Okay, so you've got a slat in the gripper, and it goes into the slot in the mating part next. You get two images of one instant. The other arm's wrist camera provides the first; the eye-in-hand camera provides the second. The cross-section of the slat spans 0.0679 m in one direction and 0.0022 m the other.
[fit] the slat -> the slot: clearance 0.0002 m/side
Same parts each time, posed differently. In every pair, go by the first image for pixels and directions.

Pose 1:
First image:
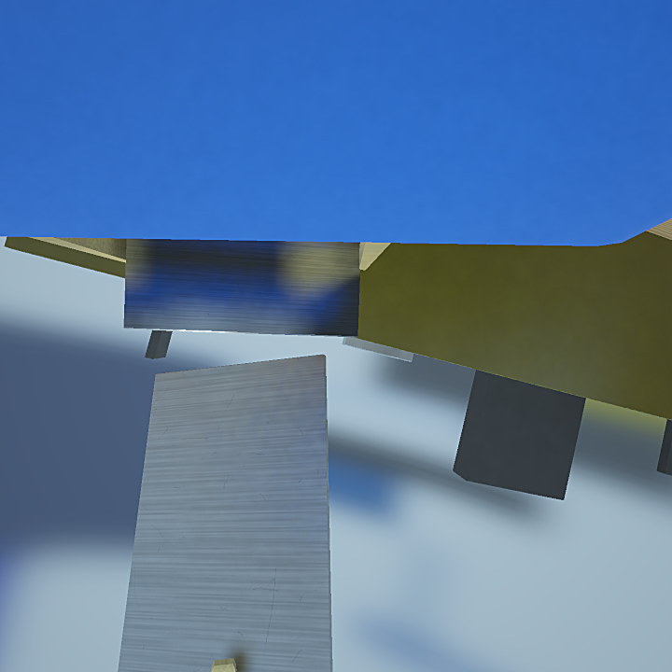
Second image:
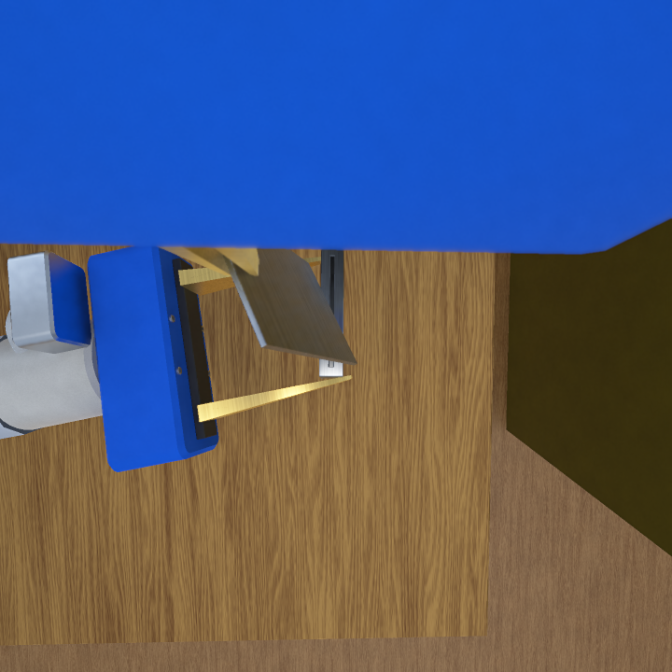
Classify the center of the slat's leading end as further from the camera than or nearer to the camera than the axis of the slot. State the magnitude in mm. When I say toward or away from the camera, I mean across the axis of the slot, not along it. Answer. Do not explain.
0 mm
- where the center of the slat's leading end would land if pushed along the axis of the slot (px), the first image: (237,332)
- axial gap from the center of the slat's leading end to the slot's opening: 12 mm

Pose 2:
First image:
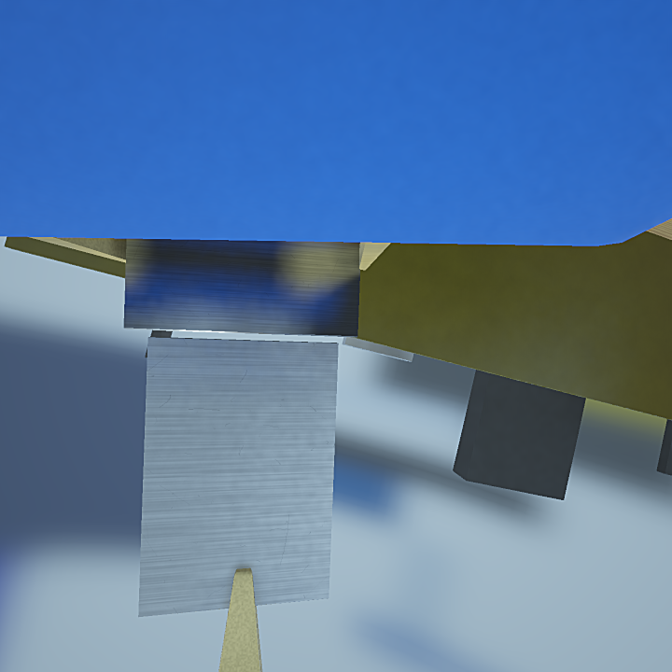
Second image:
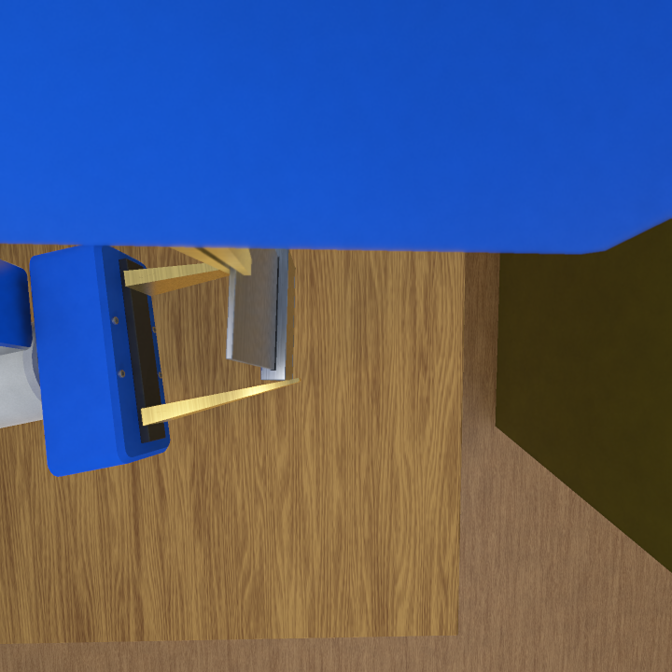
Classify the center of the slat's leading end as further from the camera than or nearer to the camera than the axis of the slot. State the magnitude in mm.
0 mm
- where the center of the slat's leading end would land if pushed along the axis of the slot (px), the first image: (248,333)
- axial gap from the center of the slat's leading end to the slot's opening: 2 mm

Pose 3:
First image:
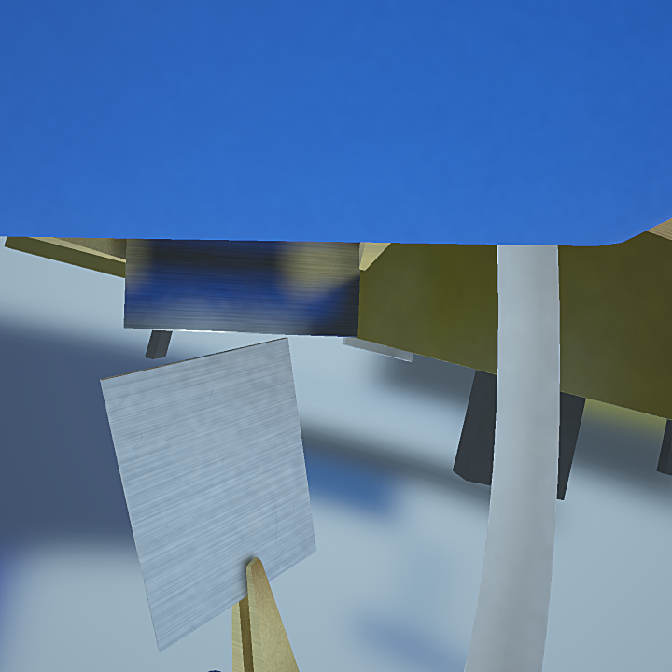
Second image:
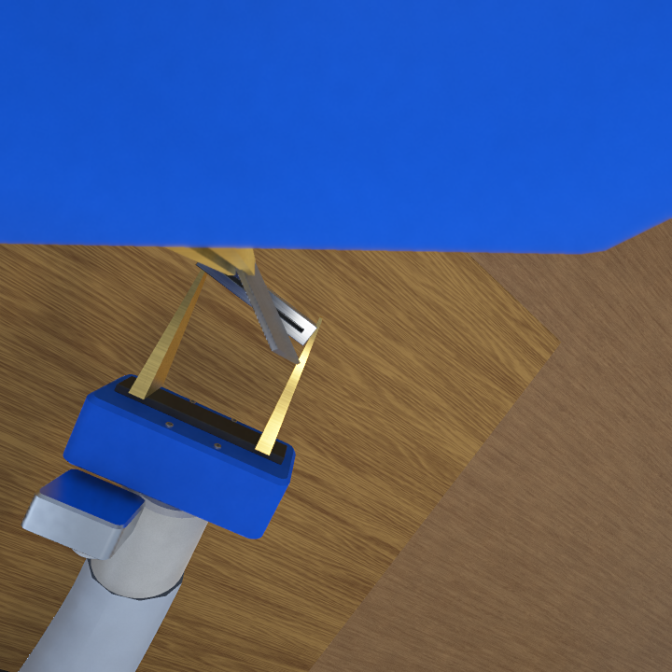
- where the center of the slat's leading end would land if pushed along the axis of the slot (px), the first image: (207,331)
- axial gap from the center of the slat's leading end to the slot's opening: 9 mm

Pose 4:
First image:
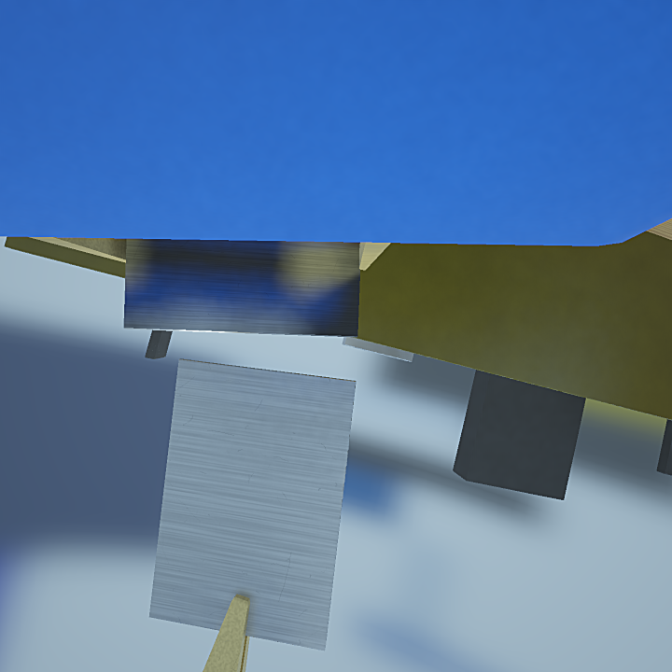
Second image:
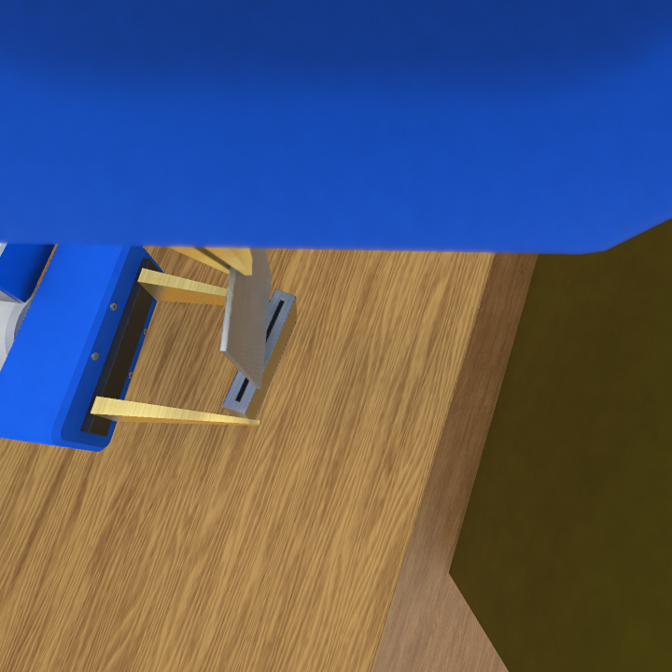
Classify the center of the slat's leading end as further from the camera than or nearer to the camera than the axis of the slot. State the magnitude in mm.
1 mm further
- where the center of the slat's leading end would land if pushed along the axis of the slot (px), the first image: (267,333)
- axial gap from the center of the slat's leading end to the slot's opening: 13 mm
